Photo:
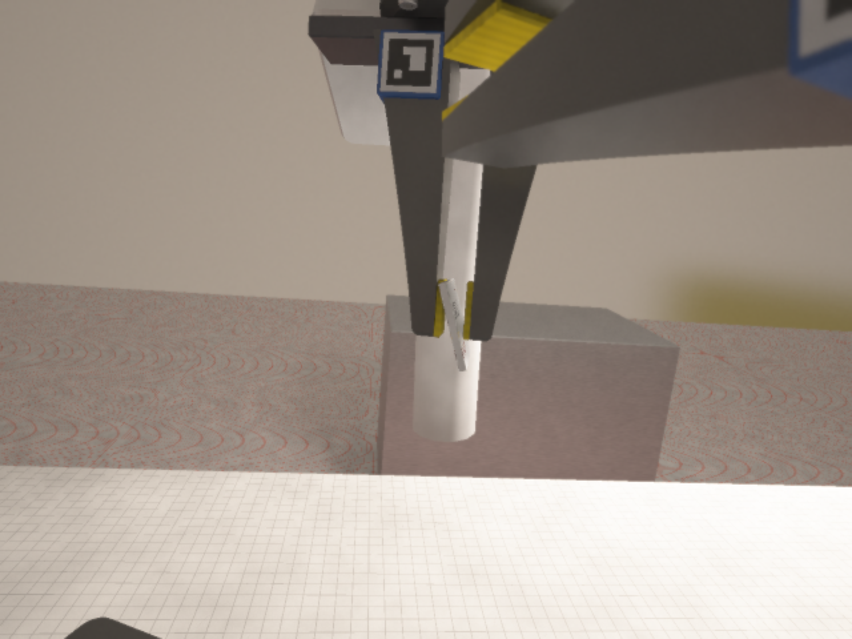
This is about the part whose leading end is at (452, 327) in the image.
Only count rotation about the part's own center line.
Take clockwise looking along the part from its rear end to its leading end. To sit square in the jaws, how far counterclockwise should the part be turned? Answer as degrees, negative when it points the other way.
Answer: 17.5

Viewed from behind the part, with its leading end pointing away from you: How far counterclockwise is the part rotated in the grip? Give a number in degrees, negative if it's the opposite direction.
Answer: -17.5
